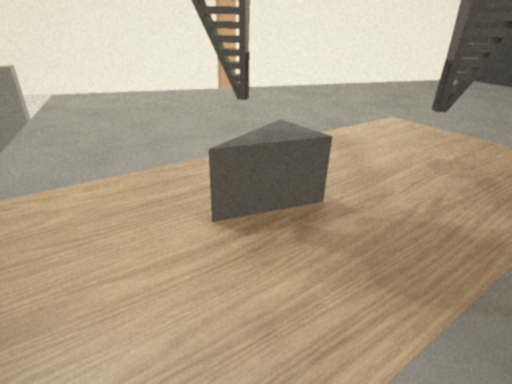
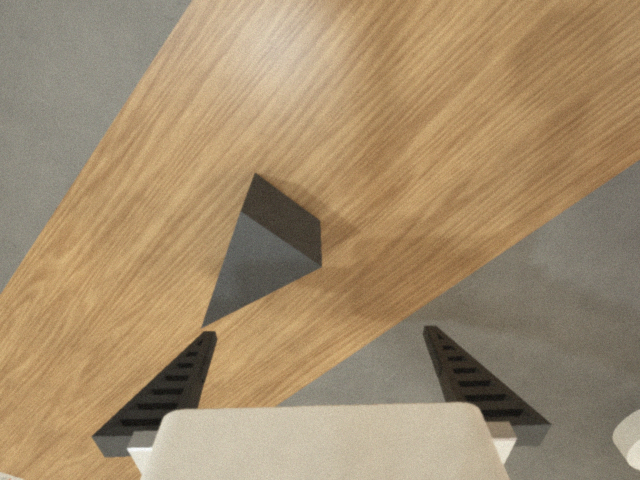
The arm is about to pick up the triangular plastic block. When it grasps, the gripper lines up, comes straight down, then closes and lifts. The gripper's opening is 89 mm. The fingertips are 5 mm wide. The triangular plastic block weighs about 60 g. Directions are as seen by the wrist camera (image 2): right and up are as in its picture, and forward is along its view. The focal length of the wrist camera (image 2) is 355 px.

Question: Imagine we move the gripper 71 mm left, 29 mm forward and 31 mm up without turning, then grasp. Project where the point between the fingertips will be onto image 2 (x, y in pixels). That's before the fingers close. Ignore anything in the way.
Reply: [180, 256]

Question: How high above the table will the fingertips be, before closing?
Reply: 23 mm

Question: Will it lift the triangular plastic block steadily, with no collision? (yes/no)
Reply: no
